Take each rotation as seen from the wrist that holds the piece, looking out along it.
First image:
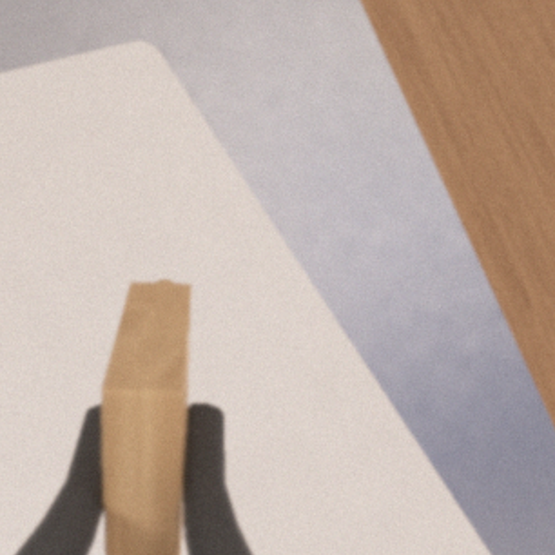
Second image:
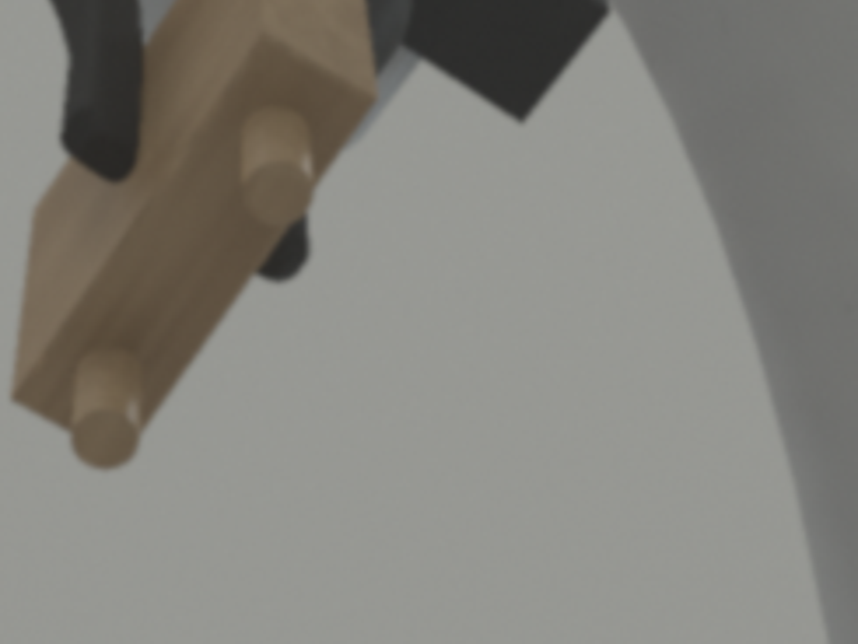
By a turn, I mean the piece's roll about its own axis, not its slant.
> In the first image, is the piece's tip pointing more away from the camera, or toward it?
Away

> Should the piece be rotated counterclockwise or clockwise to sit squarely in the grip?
Counterclockwise
